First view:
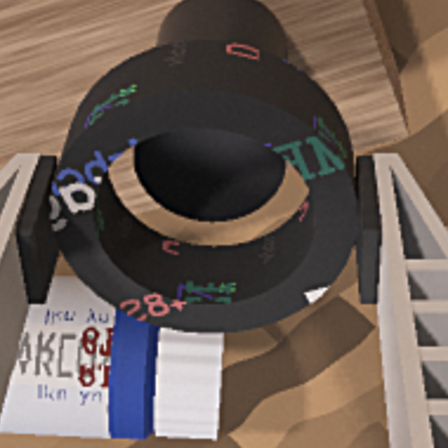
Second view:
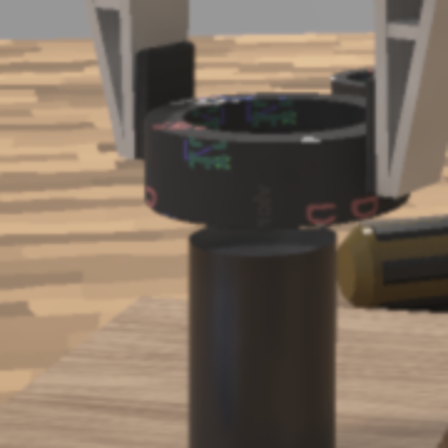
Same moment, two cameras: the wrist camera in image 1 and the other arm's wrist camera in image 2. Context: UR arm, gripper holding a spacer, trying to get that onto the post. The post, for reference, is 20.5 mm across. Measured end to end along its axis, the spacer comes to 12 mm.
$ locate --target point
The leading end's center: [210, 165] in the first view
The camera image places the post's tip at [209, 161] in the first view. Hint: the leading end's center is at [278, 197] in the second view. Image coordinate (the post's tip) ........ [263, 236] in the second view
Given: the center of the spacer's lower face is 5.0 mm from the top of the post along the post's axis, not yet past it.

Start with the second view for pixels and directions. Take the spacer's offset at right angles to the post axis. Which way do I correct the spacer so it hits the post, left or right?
left
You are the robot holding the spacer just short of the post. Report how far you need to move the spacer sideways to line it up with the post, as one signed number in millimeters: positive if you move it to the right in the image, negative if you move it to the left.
-2.1 mm
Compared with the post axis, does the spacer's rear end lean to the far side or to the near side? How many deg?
0 degrees
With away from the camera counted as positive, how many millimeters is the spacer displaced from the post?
2.0 mm
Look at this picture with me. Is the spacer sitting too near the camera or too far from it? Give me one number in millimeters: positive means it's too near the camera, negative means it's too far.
-2.0 mm
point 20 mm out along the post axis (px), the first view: [199, 257]
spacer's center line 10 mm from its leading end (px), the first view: [205, 212]
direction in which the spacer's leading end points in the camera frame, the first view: [0.00, -0.57, 0.82]
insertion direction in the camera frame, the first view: [0.00, -0.56, 0.83]
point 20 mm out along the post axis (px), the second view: [264, 94]
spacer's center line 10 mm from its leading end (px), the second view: [279, 127]
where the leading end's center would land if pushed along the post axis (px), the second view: [278, 233]
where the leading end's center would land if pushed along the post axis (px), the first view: [213, 143]
